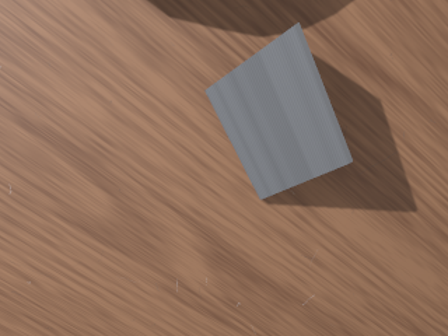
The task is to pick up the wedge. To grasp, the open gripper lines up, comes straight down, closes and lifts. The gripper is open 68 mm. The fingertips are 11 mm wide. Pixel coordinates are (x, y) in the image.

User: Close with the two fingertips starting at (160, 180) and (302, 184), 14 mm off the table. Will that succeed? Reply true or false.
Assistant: false
